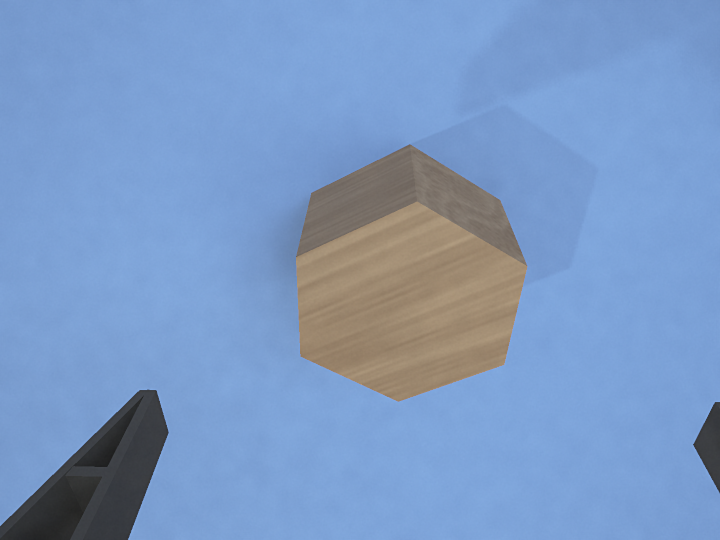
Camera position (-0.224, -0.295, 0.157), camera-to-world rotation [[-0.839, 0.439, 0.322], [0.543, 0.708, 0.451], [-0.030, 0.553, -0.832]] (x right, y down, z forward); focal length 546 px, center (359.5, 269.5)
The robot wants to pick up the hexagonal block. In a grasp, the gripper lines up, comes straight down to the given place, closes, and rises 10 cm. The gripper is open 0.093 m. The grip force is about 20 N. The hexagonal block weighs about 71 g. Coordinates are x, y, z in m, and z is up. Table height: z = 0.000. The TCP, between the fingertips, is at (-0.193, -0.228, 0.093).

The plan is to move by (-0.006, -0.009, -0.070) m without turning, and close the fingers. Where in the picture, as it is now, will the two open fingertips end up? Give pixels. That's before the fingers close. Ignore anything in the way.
(240, 184) and (587, 188)

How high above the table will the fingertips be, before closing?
0.022 m

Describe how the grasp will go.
It slips out as the fingers close.
